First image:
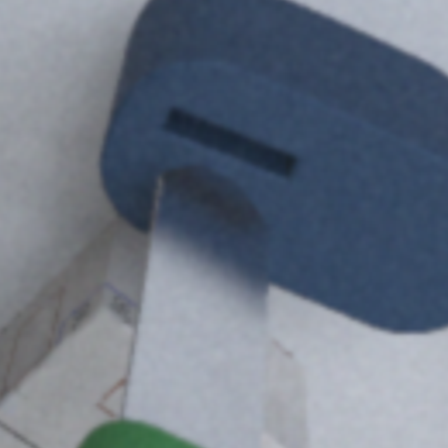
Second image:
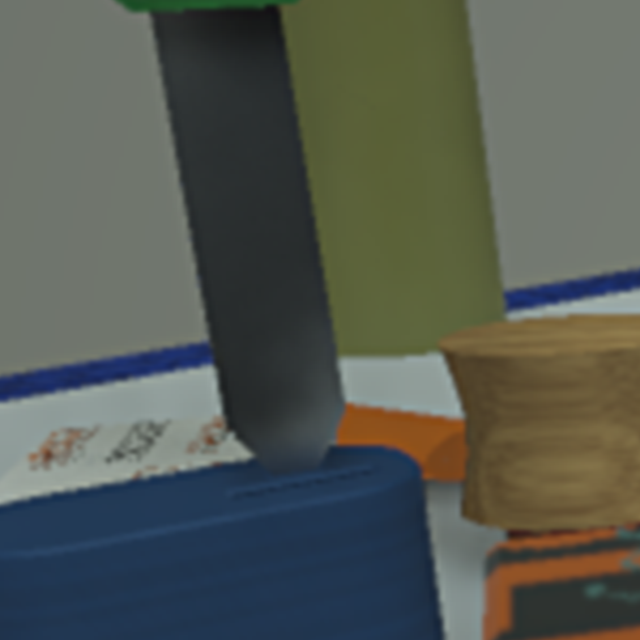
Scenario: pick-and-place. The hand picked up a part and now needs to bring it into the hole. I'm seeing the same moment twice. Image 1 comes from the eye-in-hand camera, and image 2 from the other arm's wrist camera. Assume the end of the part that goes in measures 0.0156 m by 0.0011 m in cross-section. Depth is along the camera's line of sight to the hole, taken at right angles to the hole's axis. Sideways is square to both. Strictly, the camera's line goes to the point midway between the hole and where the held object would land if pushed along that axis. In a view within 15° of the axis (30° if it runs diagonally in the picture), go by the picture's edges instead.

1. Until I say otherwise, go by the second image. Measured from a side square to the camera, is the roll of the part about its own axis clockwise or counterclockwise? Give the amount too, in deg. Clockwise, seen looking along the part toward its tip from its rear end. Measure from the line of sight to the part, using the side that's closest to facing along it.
counterclockwise, 4°
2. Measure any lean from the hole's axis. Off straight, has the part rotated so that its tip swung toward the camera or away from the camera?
Toward the camera
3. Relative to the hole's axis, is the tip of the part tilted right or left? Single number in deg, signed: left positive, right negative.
-1
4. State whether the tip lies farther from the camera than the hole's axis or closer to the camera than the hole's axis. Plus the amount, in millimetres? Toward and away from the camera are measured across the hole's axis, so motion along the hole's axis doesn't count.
farther, 4 mm
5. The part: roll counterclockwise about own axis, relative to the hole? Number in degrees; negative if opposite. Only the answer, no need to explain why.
-7
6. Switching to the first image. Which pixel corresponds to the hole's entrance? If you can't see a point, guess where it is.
(229, 145)
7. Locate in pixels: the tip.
(217, 173)
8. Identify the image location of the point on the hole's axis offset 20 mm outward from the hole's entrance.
(227, 212)
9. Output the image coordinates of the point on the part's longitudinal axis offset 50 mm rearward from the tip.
(196, 398)
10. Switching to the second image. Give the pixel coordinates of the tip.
(295, 472)
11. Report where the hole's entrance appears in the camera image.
(305, 480)
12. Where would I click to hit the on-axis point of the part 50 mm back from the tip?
(233, 114)
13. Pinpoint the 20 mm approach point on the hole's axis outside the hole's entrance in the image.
(283, 340)
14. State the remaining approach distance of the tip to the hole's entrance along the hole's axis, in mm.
0 mm
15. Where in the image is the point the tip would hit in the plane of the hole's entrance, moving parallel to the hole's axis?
(296, 473)
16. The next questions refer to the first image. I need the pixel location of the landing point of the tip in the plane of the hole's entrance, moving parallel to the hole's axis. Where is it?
(217, 173)
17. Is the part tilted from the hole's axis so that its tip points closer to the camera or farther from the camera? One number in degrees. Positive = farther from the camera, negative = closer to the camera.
-3
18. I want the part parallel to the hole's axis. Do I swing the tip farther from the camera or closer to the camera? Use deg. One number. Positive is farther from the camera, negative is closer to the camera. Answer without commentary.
3
